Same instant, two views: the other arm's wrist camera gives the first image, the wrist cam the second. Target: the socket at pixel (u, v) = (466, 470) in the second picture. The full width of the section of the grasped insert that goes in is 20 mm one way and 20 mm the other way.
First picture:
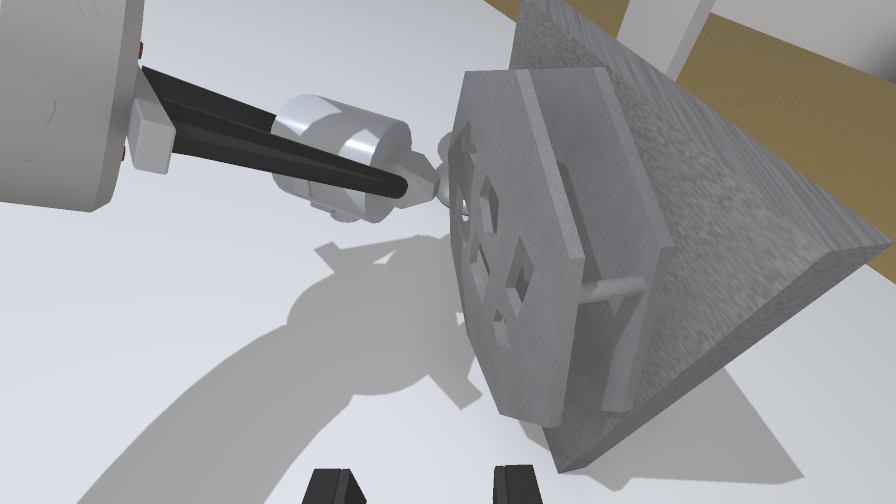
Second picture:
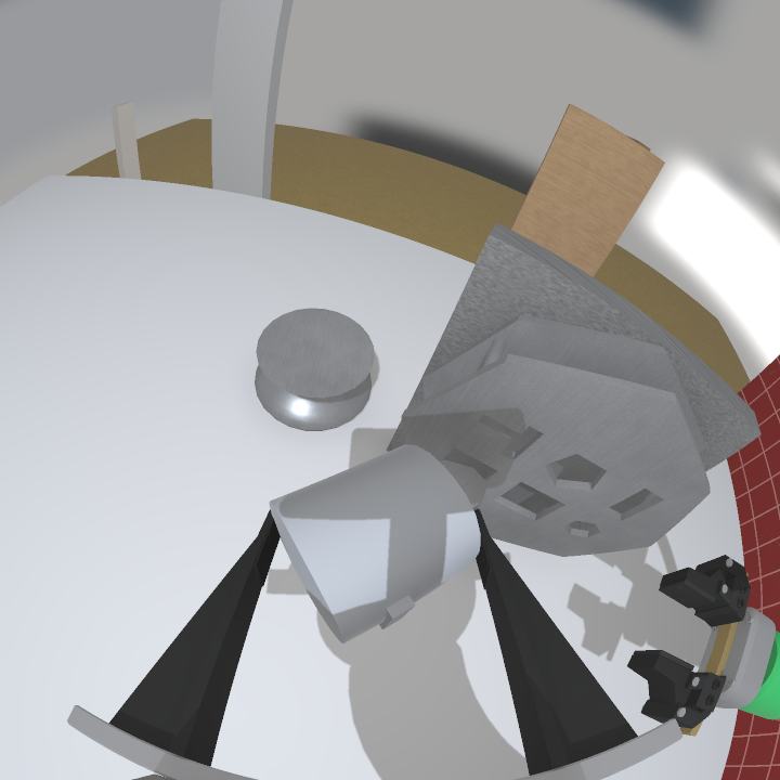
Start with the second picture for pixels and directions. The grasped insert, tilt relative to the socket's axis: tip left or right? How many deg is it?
31° right
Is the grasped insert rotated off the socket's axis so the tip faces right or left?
right
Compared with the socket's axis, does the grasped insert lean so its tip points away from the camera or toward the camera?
away
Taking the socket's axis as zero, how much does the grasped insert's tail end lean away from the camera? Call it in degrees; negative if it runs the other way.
-13
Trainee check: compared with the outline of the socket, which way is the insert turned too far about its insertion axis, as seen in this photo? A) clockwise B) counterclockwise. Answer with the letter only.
B
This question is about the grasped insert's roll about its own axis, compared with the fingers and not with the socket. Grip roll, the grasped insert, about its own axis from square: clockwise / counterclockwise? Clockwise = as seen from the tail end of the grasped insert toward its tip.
clockwise
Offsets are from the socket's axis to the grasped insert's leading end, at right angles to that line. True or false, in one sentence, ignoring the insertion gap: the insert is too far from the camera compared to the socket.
False, it is not too far from the camera.
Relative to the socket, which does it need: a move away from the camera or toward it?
away
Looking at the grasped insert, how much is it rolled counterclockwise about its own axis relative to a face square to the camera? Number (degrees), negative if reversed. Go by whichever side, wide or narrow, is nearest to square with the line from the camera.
17
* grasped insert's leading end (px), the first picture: x=436, y=189
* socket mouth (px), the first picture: x=461, y=215
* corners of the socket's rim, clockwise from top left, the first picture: x=458, y=185, x=468, y=213, x=464, y=244, x=455, y=216
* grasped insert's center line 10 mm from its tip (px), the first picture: x=416, y=182
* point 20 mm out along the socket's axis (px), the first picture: x=421, y=219
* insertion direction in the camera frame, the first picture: [0.98, -0.12, 0.18]
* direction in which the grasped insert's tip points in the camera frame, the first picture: [0.93, 0.33, -0.16]
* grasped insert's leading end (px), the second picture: x=476, y=481
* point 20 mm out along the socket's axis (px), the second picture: x=451, y=509
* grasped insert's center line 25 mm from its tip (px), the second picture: x=425, y=512
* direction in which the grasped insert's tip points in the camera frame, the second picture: [0.82, -0.28, 0.49]
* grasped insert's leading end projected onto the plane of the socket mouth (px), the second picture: x=486, y=453
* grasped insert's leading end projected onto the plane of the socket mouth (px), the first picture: x=464, y=186
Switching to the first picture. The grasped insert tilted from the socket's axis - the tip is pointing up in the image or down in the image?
down
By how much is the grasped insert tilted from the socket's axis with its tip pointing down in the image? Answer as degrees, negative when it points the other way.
23
